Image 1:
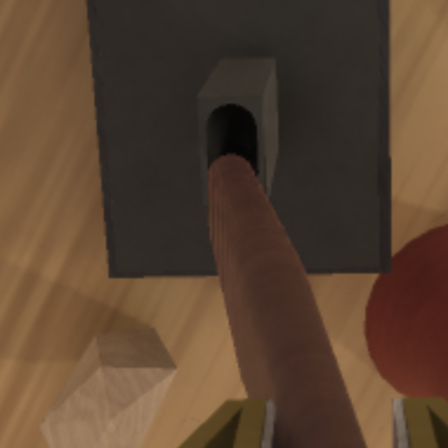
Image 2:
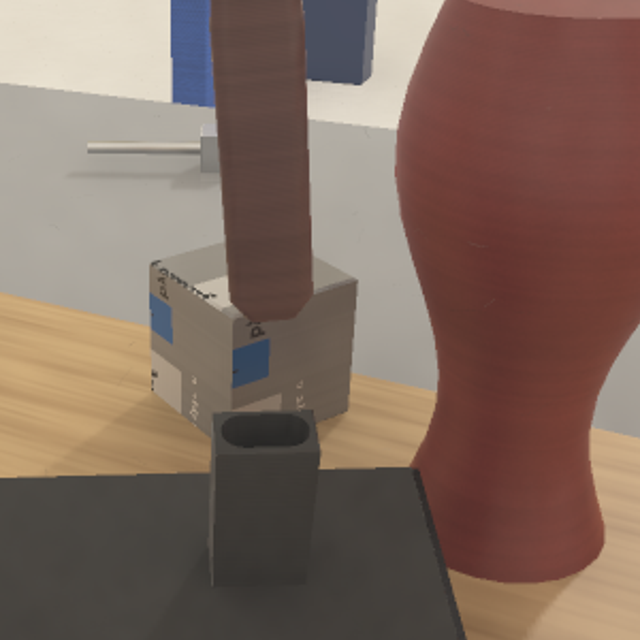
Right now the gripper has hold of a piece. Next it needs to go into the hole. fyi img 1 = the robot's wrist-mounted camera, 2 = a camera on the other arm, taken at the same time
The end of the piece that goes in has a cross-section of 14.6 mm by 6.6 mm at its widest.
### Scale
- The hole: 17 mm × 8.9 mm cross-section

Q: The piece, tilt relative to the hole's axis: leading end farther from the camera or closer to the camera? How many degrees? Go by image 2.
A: Closer, 10°

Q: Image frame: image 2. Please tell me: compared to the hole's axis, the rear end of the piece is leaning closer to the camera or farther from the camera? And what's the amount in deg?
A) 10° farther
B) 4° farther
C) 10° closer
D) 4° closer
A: A

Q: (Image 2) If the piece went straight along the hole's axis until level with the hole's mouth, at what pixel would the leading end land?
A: (264, 422)

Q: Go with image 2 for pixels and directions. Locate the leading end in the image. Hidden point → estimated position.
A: (272, 315)

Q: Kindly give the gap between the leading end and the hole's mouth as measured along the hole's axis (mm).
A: 26 mm

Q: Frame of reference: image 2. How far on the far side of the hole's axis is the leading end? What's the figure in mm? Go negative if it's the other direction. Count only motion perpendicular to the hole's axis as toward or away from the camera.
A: 2

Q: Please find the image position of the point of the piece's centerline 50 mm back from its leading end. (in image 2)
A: (257, 31)

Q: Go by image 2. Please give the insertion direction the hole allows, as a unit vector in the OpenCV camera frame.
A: [0.03, 0.76, 0.65]

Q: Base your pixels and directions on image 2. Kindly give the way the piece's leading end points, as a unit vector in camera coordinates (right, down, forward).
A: [0.11, 0.86, 0.50]

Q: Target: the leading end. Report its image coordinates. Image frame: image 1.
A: (229, 198)

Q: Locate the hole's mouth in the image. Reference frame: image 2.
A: (265, 430)

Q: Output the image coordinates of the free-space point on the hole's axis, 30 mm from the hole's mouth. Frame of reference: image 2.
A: (274, 305)

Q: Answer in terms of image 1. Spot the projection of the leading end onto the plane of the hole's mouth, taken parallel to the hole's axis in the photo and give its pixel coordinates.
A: (244, 151)

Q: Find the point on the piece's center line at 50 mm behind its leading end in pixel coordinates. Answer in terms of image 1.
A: (270, 318)

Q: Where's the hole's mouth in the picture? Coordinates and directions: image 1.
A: (232, 151)

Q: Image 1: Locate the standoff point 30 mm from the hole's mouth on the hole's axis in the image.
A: (211, 207)

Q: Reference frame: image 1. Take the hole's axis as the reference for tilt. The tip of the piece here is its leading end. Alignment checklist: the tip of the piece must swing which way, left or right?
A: right
